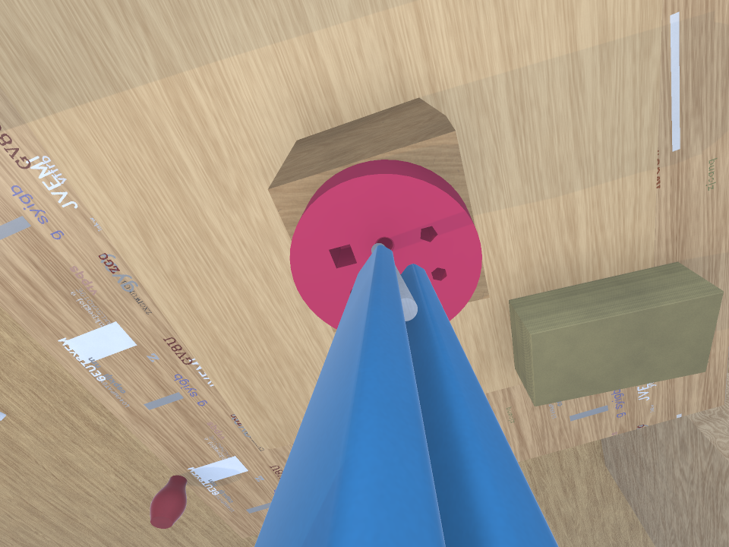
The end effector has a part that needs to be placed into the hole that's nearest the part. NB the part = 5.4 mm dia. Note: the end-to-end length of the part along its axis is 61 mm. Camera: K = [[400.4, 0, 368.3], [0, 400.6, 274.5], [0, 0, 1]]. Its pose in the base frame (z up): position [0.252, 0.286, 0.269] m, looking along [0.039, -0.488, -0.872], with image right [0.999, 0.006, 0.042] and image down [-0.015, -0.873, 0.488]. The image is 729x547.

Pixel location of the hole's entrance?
x=384, y=245
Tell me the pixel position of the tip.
x=378, y=250
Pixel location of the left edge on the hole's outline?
x=376, y=245
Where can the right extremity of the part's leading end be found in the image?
x=386, y=250
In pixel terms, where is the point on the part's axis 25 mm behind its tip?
x=386, y=267
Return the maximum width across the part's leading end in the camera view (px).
15
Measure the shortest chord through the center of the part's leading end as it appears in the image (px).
14
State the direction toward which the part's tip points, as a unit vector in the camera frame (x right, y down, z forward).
[-0.07, -0.27, 0.96]
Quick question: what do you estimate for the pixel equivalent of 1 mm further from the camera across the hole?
2.4
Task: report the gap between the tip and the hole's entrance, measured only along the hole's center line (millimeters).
2
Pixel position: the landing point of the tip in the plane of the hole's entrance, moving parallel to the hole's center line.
x=378, y=247
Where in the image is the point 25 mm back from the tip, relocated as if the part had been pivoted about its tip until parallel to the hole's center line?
x=376, y=287
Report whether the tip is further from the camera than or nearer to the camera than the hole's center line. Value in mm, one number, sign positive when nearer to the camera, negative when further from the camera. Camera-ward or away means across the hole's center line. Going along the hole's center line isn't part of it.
-1
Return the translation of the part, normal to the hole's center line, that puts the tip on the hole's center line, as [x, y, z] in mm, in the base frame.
[2.1, 0.9, 0.2]
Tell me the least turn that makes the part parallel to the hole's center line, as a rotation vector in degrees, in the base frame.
[15, -7, 1]
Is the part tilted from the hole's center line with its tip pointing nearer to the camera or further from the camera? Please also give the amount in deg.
15 degrees further
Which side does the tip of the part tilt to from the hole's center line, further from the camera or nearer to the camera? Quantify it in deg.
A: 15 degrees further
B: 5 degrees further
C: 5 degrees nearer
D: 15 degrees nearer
A
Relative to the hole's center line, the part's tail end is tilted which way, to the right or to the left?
Right
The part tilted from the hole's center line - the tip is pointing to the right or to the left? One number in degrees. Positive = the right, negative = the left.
-7
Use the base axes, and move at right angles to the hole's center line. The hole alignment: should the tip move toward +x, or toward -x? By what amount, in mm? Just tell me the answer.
2 mm +x
